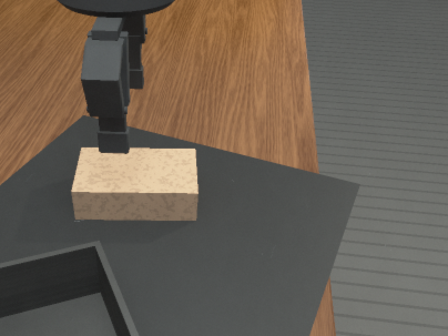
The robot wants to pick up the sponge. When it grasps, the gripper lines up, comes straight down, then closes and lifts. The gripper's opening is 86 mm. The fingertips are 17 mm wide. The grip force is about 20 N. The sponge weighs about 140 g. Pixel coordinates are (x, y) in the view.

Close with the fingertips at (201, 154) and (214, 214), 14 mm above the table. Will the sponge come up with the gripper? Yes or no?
No
